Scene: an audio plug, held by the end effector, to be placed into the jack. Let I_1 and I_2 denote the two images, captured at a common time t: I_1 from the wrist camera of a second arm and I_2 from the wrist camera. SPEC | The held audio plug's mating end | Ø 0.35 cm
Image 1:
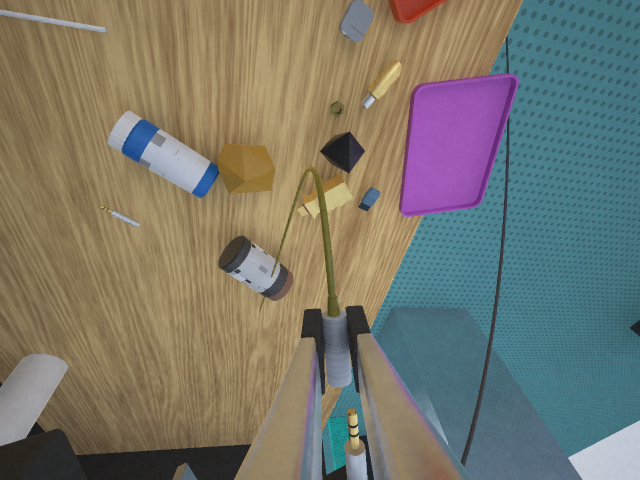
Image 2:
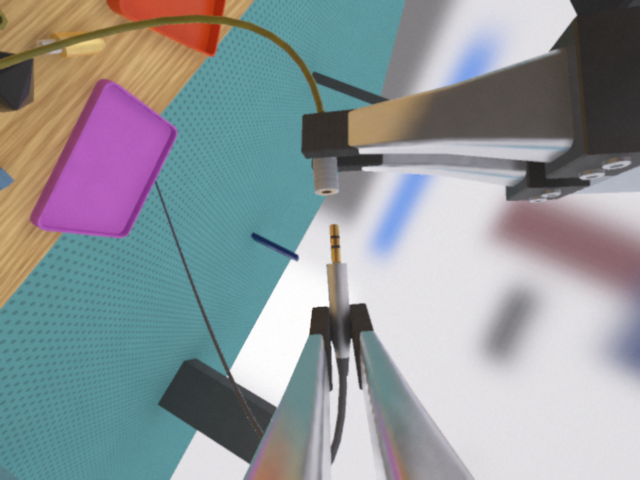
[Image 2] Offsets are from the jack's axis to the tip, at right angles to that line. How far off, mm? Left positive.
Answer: -1.9 mm
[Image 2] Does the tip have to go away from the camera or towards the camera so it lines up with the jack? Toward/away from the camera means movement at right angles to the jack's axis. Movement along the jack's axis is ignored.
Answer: towards
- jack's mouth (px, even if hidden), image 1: [339, 379]
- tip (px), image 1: [351, 411]
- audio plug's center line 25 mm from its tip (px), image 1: [356, 473]
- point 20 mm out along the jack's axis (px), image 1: [343, 430]
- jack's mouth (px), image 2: [326, 191]
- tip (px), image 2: [334, 224]
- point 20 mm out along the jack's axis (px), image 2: [330, 248]
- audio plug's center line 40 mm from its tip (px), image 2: [341, 339]
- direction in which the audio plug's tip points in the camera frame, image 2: [-0.05, -0.99, 0.13]
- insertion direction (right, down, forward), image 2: [-0.05, -0.99, 0.13]
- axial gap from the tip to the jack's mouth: 11.3 mm
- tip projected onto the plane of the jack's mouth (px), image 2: [332, 194]
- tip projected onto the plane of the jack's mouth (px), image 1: [349, 381]
